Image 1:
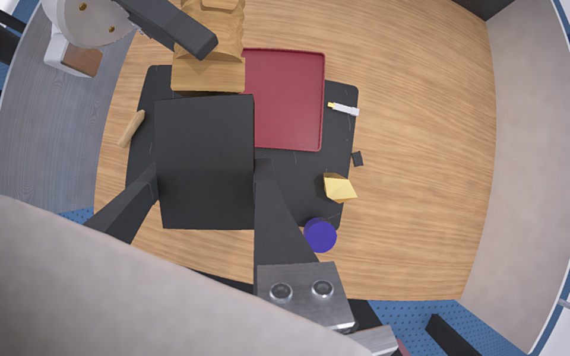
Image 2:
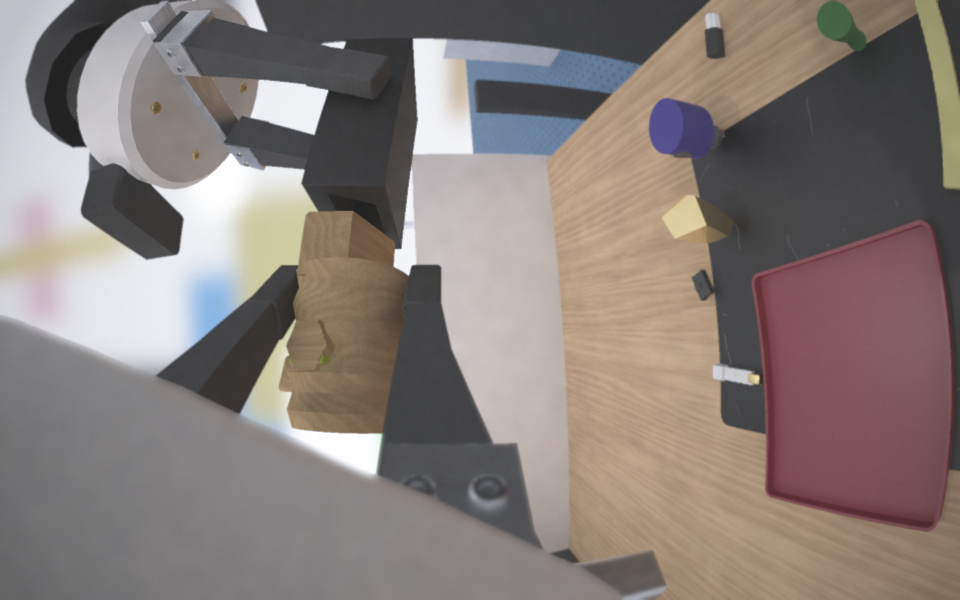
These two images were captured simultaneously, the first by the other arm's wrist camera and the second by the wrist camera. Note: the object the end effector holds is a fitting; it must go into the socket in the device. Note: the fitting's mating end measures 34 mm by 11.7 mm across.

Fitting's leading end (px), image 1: [206, 93]
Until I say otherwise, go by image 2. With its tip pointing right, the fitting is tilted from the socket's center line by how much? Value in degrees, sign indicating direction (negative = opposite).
-2
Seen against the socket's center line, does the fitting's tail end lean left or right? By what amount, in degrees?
Right, 2 deg
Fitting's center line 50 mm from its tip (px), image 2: [348, 407]
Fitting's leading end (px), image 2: [359, 230]
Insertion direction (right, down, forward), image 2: [0.03, -0.97, 0.25]
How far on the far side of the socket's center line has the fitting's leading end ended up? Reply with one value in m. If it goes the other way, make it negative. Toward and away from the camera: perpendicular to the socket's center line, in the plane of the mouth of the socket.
-0.0007
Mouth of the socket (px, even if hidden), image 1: [208, 100]
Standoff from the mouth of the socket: 0.0030 m
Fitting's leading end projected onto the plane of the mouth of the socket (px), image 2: [360, 221]
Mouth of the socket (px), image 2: [361, 222]
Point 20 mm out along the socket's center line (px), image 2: [352, 287]
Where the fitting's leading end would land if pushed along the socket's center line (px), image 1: [206, 100]
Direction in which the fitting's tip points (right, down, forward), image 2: [-0.02, -0.97, 0.26]
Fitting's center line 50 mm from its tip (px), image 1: [212, 5]
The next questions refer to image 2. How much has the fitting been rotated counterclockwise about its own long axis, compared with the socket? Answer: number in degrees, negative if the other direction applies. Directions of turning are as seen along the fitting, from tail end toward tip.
23
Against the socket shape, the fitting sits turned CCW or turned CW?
CCW
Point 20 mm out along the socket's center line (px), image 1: [209, 59]
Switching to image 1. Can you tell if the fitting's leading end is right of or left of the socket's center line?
Left
